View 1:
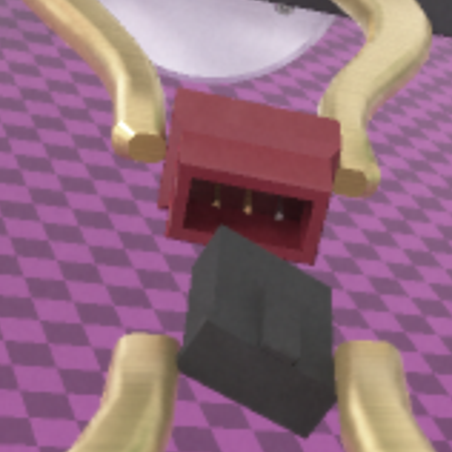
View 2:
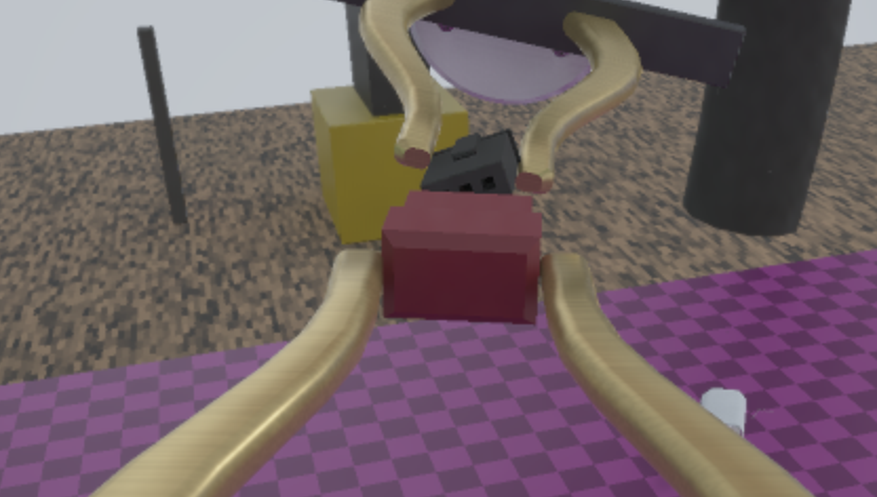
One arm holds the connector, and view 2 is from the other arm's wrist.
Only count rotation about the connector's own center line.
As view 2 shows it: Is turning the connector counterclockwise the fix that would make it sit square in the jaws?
No

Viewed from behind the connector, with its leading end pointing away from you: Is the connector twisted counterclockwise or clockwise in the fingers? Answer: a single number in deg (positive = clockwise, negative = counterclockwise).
+30.5

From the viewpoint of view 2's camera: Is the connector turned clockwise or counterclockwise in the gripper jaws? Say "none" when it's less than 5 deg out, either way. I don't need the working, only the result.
Counterclockwise
